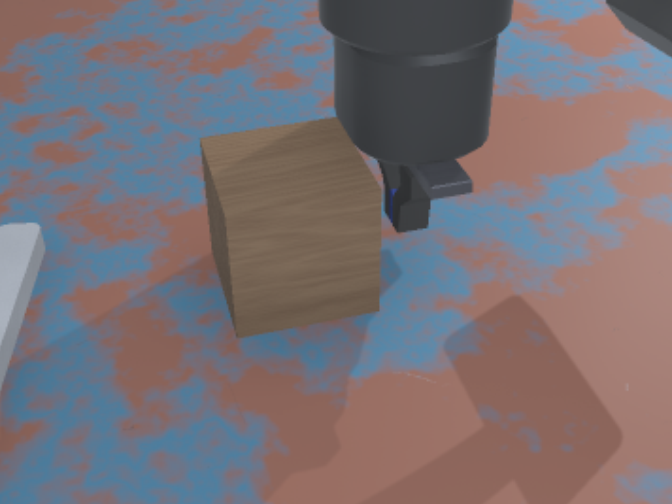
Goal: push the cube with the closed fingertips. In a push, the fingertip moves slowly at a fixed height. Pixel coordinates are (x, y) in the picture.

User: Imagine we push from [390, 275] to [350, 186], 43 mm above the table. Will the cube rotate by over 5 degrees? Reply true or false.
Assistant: true
